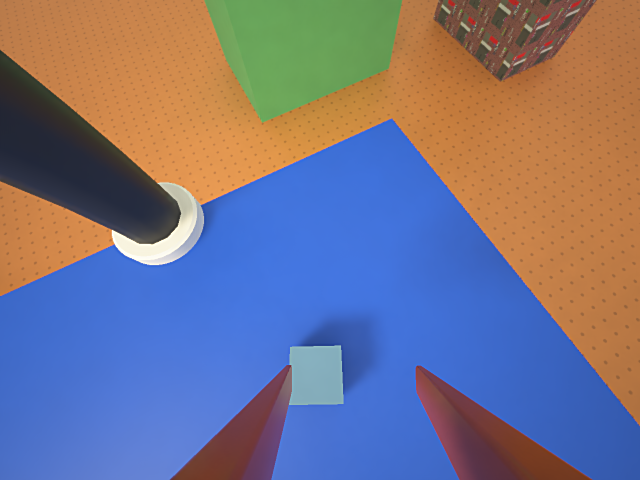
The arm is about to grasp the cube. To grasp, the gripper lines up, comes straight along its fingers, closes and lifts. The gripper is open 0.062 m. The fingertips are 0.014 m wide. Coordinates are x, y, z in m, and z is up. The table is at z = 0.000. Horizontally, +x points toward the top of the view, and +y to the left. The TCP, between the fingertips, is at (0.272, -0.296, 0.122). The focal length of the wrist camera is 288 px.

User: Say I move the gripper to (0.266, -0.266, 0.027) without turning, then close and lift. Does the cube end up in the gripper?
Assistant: Yes.

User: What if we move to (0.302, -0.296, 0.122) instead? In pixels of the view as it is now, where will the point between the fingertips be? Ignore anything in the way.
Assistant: (351, 316)

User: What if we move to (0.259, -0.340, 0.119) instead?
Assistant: (444, 408)
